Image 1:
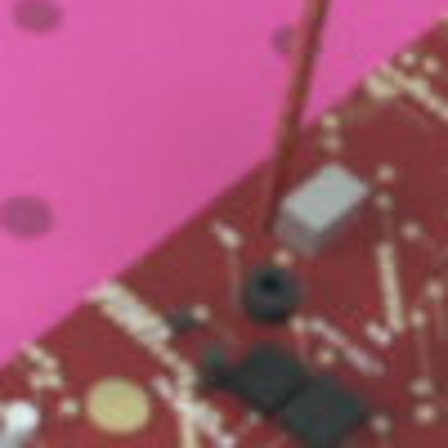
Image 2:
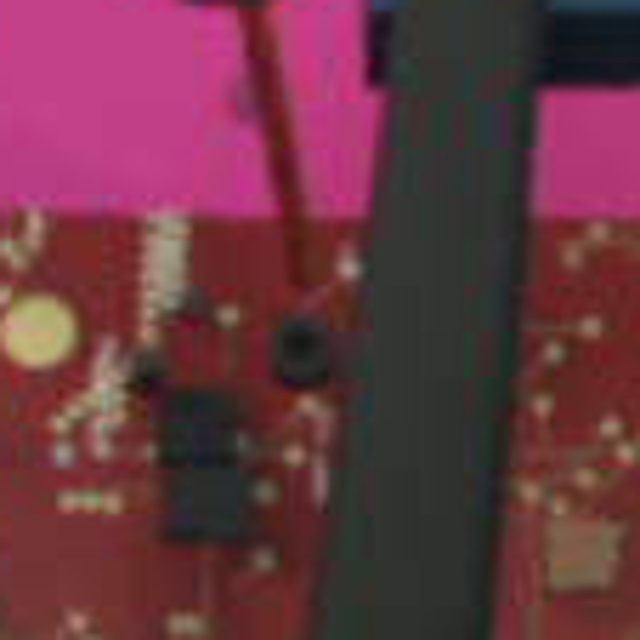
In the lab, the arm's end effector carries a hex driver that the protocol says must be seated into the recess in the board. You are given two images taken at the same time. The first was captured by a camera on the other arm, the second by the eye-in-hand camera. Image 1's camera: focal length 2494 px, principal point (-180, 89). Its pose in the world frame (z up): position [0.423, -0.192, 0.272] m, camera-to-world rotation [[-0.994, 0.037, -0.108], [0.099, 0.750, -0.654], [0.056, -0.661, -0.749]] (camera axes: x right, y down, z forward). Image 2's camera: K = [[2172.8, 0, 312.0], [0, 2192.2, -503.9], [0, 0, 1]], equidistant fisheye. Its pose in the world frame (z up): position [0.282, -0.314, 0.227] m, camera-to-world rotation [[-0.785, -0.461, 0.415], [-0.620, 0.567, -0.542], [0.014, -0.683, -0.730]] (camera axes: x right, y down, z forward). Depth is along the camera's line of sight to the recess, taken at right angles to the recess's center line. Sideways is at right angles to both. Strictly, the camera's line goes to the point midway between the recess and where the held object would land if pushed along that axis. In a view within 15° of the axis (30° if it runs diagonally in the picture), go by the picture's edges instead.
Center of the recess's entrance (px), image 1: (273, 284)
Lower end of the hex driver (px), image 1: (264, 226)
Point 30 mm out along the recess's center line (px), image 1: (320, 134)
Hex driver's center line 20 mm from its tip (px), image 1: (286, 131)
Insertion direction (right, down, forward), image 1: [-0.06, 0.66, 0.75]
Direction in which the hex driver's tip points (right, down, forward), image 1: [0.01, 0.62, 0.79]
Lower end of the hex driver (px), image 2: (304, 280)
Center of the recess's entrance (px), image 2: (301, 344)
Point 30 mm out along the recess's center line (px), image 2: (304, 225)
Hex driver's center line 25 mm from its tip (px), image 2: (283, 172)
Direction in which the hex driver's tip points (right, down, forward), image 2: [0.07, 0.68, 0.73]
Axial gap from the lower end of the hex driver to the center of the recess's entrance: 8 mm
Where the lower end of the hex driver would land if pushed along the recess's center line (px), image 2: (303, 311)
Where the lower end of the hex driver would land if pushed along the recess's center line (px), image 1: (252, 266)
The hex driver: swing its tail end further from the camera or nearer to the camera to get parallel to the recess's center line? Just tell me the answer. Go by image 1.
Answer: Further
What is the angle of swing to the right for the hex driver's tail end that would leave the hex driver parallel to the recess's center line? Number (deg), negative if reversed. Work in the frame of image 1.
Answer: 2
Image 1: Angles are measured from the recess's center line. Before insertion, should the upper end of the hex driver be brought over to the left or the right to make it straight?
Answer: right
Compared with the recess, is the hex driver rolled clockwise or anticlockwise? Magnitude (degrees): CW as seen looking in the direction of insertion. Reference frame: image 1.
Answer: Unclear from this view: probably between 11 degrees clockwise and 34 degrees anticlockwise. A closer look or another angle would help.
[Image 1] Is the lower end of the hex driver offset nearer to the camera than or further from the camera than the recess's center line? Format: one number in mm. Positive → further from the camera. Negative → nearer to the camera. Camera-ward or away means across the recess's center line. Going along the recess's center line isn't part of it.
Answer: 2
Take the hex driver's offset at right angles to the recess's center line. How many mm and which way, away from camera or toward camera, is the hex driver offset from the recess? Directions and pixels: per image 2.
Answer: 4 mm away from the camera.
